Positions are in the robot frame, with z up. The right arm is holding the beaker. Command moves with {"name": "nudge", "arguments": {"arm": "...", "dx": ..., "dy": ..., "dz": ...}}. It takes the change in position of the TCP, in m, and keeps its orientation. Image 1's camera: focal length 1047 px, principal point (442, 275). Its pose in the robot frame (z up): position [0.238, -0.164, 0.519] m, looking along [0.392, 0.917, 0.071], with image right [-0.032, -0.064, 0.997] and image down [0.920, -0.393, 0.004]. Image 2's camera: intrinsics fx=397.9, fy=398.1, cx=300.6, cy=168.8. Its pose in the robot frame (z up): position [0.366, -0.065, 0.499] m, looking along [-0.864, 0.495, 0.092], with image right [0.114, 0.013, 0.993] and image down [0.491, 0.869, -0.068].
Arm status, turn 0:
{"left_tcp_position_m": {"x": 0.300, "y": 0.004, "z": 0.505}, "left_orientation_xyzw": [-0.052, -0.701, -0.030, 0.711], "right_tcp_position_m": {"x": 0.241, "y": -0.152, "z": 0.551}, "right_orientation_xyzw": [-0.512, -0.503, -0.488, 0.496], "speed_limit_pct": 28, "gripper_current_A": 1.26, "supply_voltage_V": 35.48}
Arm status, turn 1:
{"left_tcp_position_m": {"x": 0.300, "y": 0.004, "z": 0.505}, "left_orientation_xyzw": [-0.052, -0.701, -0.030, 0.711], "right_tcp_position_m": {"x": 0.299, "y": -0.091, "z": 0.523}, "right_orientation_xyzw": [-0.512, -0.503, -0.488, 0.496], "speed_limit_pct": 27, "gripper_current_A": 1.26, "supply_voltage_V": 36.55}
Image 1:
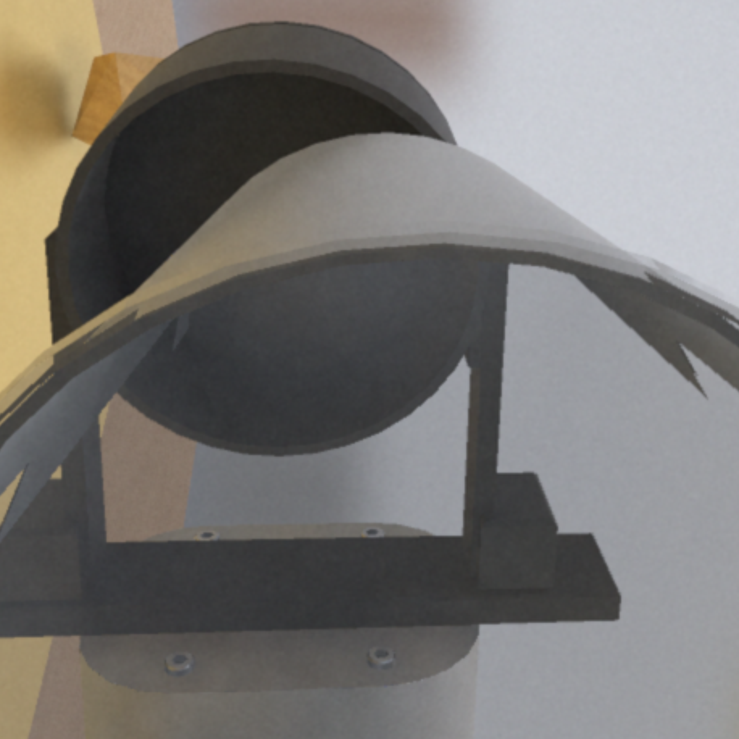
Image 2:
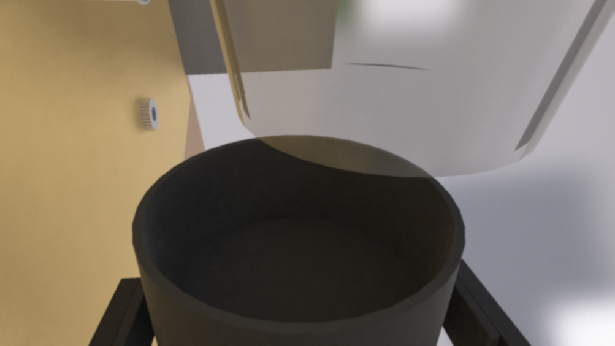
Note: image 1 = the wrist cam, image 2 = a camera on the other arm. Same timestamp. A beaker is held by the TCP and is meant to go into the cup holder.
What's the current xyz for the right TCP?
{"x": 0.299, "y": -0.091, "z": 0.523}

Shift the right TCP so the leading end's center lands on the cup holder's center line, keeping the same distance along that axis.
{"name": "nudge", "arguments": {"arm": "right", "dx": 0.001, "dy": 0.000, "dz": -0.015}}

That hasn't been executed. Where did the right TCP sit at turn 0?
{"x": 0.241, "y": -0.152, "z": 0.551}
